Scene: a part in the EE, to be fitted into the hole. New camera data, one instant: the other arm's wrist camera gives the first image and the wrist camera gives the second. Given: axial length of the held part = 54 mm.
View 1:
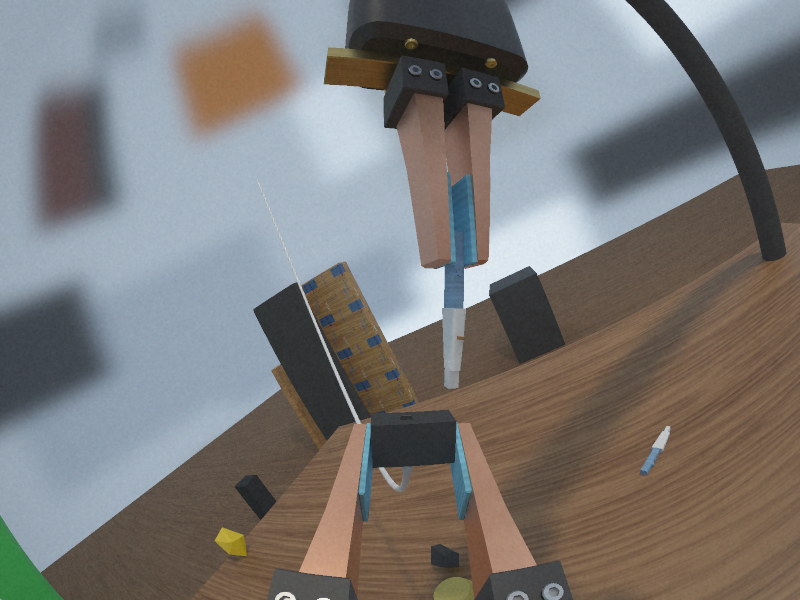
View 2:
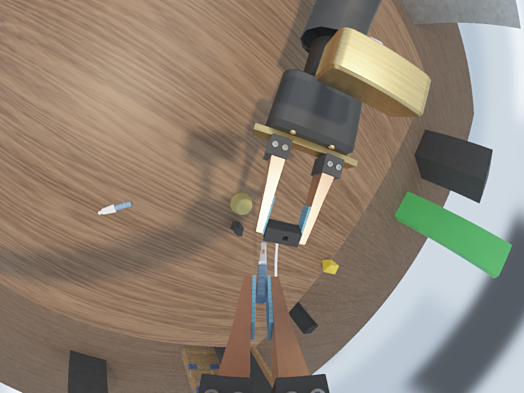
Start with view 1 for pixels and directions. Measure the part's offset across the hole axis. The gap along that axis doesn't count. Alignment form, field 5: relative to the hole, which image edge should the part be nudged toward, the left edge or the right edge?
Left edge
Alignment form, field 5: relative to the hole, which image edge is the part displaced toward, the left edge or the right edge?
Right edge
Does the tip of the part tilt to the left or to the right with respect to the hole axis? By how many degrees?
Left, 2°
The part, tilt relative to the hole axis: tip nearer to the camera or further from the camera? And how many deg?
0°
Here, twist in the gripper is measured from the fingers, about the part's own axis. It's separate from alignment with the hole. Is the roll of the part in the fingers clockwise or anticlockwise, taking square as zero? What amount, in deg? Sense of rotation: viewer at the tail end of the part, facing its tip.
Unclear from this view: probably between 24° clockwise and 19° anticlockwise. A closer look or another angle would help.
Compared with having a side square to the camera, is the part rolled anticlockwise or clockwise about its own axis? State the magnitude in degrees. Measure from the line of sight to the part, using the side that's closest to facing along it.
Unclear from this view: probably between 1° anticlockwise and 45° anticlockwise. A closer look or another angle would help.
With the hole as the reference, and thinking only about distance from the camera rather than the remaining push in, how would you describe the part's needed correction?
Closer to the camera
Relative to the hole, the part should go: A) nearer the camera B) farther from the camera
A
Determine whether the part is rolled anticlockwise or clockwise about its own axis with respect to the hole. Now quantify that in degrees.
Can't tell exactly from this view: somewhere between 22° clockwise and 22° anticlockwise. A closer look or another angle would help.
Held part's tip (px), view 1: (451, 387)
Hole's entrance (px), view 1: (406, 417)
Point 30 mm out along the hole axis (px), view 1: (404, 331)
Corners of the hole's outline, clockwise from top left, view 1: (400, 415), (411, 415), (412, 419), (400, 419)
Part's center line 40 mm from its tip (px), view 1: (454, 274)
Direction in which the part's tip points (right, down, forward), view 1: [-0.02, 1.00, -0.02]
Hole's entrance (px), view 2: (285, 238)
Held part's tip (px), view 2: (263, 244)
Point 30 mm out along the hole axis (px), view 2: (289, 262)
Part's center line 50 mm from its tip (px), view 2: (260, 293)
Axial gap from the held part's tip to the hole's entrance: 9.2 mm
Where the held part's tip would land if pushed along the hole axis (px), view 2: (263, 238)
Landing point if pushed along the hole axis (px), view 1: (451, 411)
